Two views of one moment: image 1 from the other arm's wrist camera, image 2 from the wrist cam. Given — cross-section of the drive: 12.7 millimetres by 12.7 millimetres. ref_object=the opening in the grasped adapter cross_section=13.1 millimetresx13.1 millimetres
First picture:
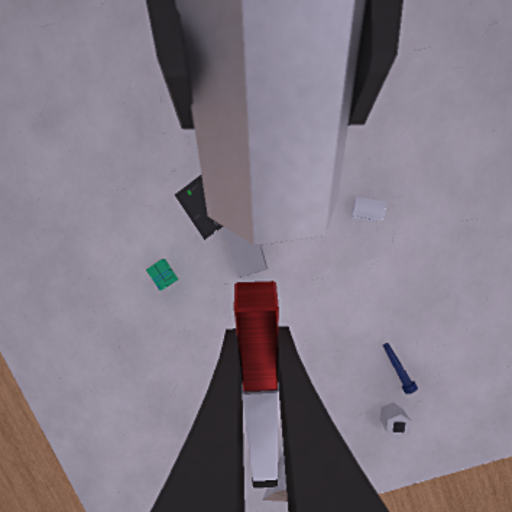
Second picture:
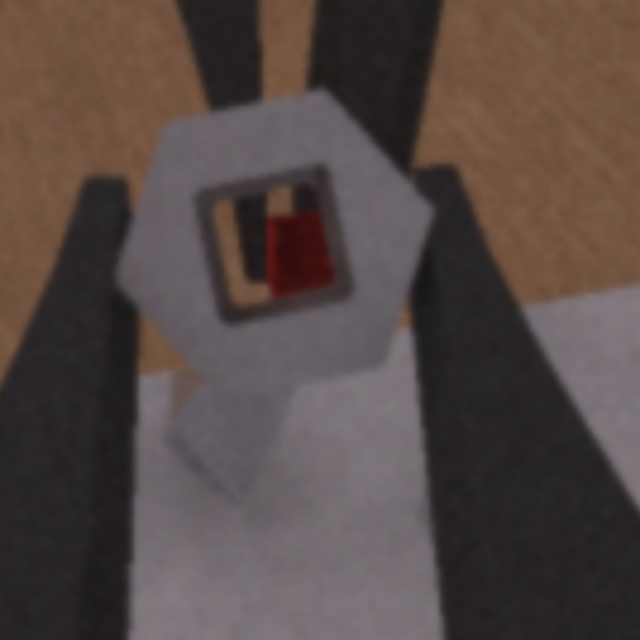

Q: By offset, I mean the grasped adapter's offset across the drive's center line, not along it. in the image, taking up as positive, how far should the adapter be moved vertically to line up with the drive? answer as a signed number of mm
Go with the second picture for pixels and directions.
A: -1.7 mm
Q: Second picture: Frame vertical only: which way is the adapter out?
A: Toward the top
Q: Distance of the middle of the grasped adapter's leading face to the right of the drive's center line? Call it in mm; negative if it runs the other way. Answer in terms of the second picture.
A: -5.4
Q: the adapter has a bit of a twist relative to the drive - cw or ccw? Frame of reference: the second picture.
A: ccw
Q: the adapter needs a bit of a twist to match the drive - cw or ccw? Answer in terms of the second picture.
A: cw
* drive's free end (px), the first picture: [255, 293]
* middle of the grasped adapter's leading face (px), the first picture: [274, 208]
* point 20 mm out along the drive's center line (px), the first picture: [252, 233]
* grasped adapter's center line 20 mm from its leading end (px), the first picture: [274, 109]
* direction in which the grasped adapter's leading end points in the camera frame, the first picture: [0.00, 0.64, 0.77]
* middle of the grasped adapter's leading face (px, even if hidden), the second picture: [274, 244]
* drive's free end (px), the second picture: [310, 255]
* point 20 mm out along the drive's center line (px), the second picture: [315, 257]
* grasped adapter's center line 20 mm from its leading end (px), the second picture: [274, 244]
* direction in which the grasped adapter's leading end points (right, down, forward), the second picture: [-0.04, 0.04, 1.00]
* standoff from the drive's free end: 27.4 mm
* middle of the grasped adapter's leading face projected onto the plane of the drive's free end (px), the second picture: [274, 244]
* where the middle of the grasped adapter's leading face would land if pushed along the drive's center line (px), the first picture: [274, 297]
